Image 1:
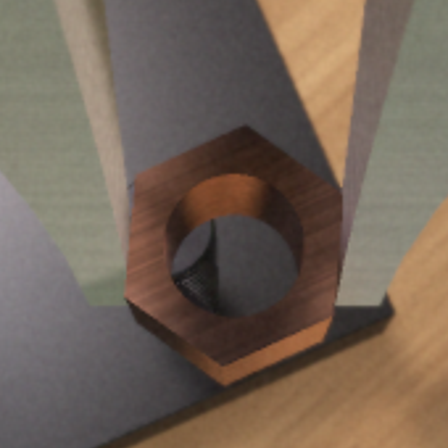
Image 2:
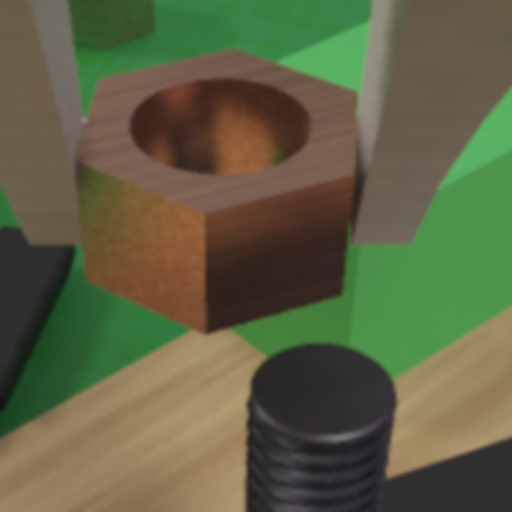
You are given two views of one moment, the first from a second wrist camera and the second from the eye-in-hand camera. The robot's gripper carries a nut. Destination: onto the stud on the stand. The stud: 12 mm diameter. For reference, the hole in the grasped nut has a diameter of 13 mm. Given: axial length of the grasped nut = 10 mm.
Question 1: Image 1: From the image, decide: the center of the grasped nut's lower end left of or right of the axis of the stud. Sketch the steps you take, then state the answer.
Leading end at (234, 278), stud at (162, 225)
Gap along the axis ≈ 7.2 mm
Pushed straight on, it lands at (234, 297)
Its miss has a component of 62.1 px right
Scale that way ≈ 9.01 px/mm
Offset = 62.1 / 9.01 = 6.9 mm
Answer: Right
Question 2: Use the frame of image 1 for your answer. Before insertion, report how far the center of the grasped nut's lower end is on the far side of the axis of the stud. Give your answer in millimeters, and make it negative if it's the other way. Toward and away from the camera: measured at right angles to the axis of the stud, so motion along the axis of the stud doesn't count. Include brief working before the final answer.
Image 1: leading end at (234, 278), stud at (162, 225)
Image 2: leading end at (220, 247), stud at (322, 387)
Let g be the gap along the axis, d the offset away from image 1's camera, and s the offset to the right in image 1
s ≈ 6.9 mm
In image 1 it looks -6.5 mm out along the axis: 0.34 g + 0.94 d - 0.09 s = -6.5
In image 2 it looks 10.1 mm out along the axis: 0.75 g - 0.64 d - 0.16 s = 10.1
Solving: g = 7.3 mm, d = -8.9 mm
Answer: -8.9
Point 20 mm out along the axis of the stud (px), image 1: (144, 145)
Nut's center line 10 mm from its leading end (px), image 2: (220, 126)
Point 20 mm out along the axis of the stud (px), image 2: (343, 152)
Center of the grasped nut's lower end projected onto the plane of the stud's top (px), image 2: (220, 322)
